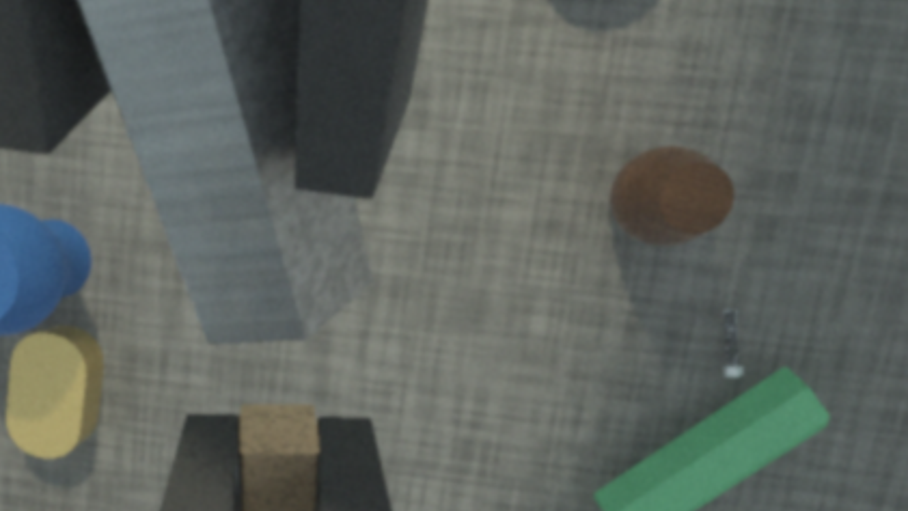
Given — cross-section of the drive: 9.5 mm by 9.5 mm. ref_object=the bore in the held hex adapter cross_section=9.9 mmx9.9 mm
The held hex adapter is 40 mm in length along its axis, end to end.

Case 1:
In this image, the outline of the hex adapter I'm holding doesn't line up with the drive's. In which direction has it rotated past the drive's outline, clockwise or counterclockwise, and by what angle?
Clockwise, 16°.
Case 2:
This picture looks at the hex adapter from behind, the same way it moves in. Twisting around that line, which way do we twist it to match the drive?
Counterclockwise.
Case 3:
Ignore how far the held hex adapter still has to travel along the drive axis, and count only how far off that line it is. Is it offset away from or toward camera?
Toward
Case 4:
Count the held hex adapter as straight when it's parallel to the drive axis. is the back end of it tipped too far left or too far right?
left
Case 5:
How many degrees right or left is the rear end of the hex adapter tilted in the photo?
15° left.
